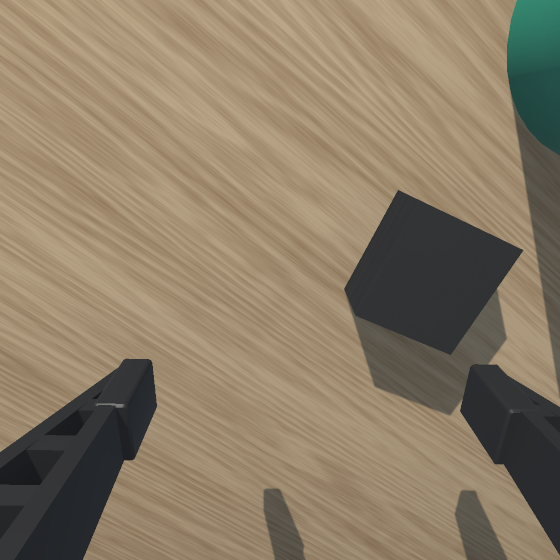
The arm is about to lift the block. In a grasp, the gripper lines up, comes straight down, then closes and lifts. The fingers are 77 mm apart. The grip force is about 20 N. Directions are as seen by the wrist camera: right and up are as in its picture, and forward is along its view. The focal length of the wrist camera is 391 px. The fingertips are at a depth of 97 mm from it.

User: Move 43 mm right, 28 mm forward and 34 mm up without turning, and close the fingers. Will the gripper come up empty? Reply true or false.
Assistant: false

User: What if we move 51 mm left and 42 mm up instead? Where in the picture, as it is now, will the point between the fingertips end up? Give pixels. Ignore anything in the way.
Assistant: [104, 218]
